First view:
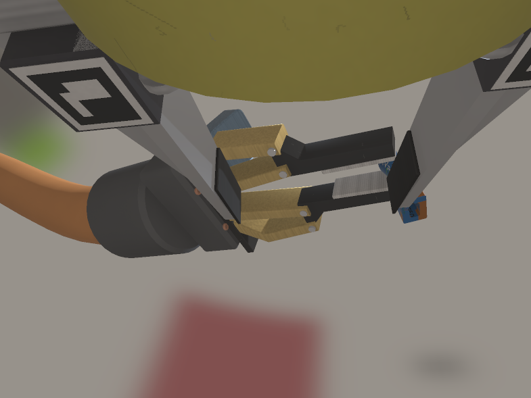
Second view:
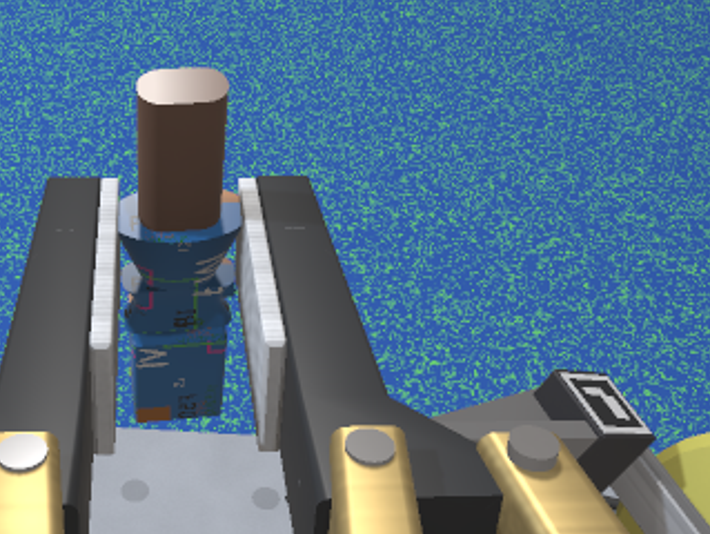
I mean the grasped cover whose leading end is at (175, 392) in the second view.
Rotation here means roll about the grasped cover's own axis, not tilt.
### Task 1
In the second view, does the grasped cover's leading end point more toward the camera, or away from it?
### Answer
Away
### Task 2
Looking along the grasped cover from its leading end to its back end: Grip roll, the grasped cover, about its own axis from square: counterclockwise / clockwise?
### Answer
Clockwise
